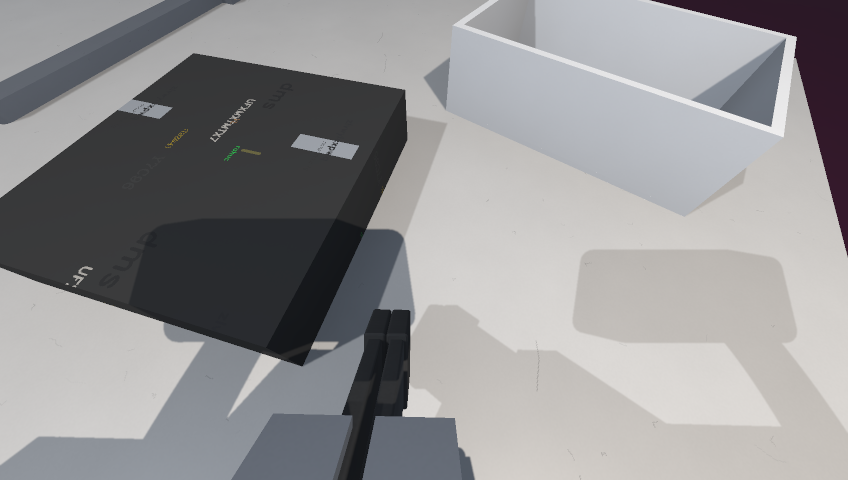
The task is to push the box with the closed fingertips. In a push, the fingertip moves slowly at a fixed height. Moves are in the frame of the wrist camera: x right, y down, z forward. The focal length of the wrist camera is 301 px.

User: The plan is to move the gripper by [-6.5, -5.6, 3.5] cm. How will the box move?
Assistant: It slides along with almost no turn.

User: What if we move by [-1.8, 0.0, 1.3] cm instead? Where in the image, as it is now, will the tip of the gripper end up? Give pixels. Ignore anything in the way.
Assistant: [345, 331]
